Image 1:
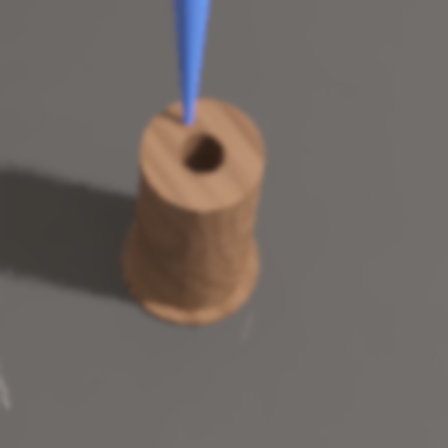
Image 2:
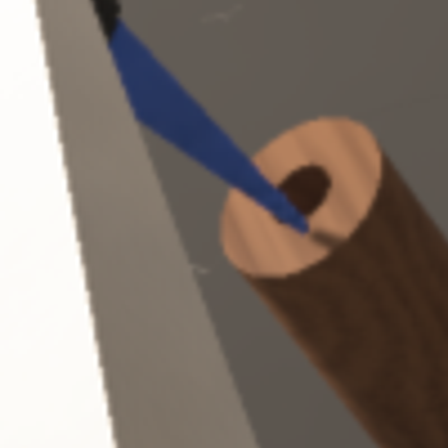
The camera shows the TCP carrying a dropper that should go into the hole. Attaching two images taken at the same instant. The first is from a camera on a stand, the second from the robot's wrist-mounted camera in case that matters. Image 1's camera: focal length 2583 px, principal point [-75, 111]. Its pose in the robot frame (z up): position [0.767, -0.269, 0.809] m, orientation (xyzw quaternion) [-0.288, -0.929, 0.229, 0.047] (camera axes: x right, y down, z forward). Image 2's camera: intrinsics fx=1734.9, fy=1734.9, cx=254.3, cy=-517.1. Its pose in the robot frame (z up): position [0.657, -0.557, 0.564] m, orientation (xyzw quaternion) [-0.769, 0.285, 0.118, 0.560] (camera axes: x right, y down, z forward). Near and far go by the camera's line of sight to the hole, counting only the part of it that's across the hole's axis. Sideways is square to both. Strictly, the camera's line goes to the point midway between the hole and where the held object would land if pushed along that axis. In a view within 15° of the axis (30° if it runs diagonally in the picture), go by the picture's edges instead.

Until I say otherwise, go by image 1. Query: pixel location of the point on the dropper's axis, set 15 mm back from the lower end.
[189, 58]

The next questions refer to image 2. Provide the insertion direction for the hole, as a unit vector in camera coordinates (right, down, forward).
[0.50, 0.79, 0.35]

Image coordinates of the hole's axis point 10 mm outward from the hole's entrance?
[252, 131]

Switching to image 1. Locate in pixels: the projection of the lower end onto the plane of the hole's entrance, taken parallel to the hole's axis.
[187, 123]

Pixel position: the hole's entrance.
[202, 154]

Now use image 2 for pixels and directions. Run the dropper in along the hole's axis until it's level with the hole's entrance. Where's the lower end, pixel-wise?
[308, 234]

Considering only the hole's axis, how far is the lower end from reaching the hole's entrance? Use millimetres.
1 mm

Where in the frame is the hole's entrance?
[300, 194]

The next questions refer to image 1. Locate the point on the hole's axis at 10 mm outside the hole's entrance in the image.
[205, 125]

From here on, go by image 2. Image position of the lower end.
[304, 228]

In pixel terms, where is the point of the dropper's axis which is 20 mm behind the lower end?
[201, 138]

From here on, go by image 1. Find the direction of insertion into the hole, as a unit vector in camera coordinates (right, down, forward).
[0.04, 0.45, 0.89]

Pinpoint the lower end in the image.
[187, 121]

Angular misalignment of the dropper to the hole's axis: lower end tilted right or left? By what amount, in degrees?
3° right

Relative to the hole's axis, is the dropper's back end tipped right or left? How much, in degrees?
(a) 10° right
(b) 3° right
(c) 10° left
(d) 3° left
d

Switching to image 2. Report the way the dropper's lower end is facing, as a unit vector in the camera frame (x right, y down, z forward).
[0.51, 0.67, 0.54]

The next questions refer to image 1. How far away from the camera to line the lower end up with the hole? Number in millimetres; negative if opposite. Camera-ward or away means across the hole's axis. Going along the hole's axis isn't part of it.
-5

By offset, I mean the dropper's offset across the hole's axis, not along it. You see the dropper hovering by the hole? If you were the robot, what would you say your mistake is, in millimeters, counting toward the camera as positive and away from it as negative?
-5 mm

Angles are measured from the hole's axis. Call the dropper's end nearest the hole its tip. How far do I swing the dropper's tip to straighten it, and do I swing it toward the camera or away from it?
13°, away from the camera

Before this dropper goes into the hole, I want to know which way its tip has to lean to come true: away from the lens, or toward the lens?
Away from the lens

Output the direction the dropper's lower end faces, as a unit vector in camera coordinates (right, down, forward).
[0.06, 0.64, 0.76]

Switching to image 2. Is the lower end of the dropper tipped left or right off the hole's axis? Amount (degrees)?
7° right

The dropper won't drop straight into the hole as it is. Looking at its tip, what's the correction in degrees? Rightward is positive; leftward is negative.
-7°
